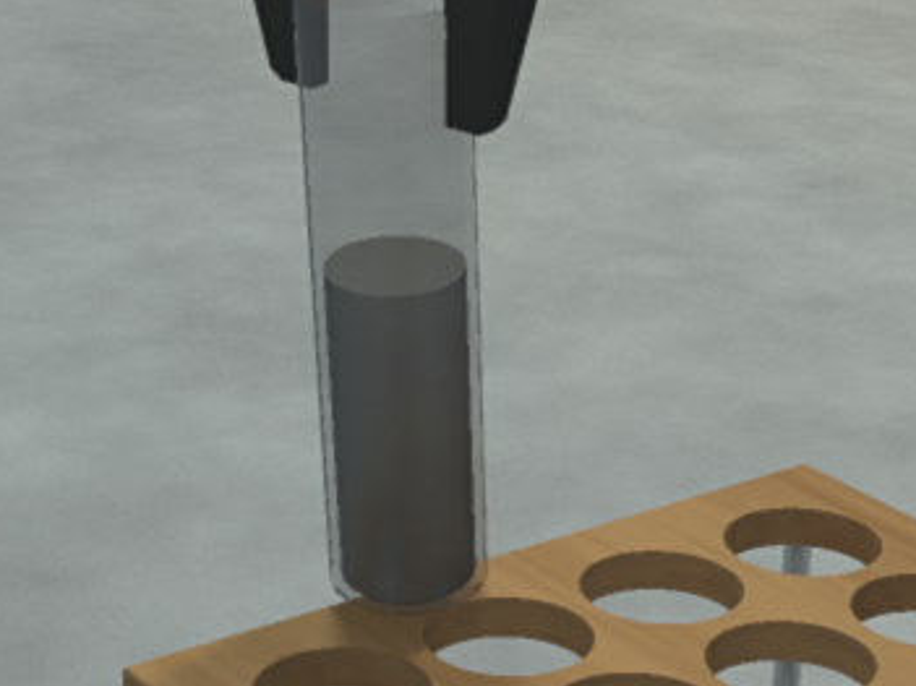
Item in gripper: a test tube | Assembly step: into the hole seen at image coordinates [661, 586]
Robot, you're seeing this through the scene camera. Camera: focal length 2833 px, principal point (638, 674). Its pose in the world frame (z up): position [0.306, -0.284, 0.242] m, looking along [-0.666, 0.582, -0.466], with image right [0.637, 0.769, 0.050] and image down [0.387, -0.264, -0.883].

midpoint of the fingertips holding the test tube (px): (385, 105)
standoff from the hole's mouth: 3.4 mm
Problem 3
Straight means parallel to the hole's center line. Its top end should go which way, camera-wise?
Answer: Away from the camera.
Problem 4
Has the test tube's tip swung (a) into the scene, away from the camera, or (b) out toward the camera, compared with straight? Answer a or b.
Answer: a
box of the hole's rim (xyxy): [578, 550, 744, 623]
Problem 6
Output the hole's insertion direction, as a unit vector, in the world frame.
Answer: [0.00, 0.00, -1.00]
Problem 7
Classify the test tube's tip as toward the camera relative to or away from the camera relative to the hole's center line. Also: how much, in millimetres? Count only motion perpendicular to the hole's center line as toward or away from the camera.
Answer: toward, 7.2 mm
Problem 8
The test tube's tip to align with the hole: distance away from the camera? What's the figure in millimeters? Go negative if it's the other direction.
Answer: 7.2
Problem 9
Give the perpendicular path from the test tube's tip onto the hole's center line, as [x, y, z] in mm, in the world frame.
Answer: [19.4, 35.7, 0.0]
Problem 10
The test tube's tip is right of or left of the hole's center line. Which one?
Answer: left
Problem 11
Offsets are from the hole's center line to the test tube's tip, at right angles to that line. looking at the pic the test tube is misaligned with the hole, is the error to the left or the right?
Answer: to the left
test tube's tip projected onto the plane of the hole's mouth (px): (408, 597)
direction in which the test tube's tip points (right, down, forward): [-0.01, 0.84, 0.55]
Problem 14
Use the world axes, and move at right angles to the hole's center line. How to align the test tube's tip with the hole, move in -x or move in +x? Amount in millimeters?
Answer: +x, 19.4 mm
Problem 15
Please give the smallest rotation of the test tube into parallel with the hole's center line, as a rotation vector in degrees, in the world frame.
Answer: [-5, -3, 0]
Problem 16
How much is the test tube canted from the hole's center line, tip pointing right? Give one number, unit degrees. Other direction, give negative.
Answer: 3
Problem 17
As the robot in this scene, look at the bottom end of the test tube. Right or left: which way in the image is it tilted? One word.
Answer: right
